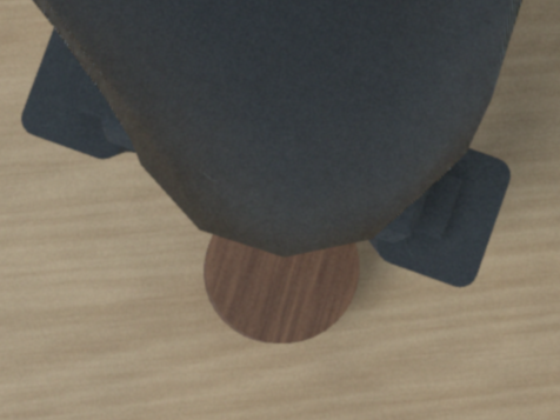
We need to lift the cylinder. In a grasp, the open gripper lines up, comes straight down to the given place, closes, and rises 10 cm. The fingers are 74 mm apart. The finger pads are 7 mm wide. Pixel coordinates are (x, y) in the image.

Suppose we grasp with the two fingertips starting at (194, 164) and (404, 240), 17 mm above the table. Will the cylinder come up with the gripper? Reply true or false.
false
